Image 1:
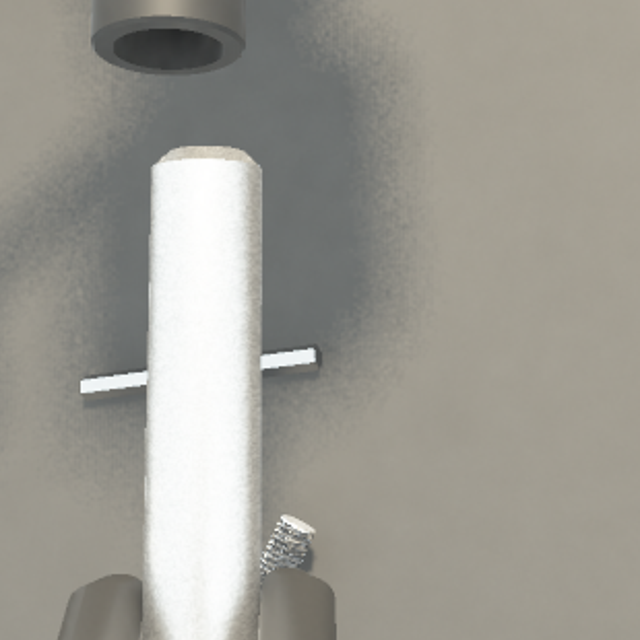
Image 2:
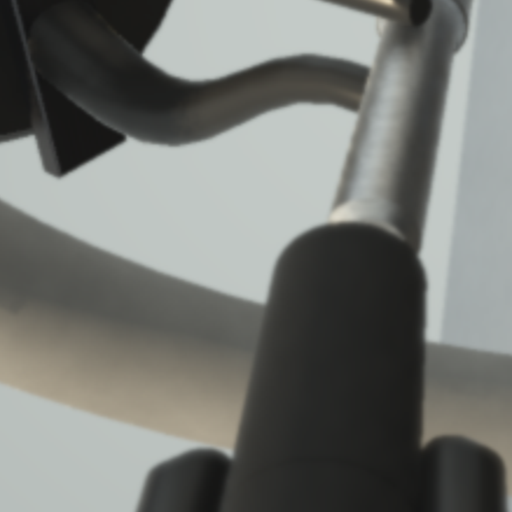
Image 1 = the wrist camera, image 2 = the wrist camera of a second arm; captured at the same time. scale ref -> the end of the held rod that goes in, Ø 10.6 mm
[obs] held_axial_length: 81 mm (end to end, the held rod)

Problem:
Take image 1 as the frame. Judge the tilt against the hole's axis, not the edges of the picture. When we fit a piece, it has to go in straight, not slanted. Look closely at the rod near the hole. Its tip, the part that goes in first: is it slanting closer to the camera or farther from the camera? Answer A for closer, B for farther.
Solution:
A

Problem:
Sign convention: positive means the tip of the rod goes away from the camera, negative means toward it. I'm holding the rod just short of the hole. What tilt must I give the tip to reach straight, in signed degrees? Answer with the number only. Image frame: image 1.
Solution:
5

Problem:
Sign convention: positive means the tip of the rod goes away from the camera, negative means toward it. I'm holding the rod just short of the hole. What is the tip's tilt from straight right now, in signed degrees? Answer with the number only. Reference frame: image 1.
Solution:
-5

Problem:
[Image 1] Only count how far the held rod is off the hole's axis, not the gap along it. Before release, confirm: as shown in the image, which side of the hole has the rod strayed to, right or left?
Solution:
Right

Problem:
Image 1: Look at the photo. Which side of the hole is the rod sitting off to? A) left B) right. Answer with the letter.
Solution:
B

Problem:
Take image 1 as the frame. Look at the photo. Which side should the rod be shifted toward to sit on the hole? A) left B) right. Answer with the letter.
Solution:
A
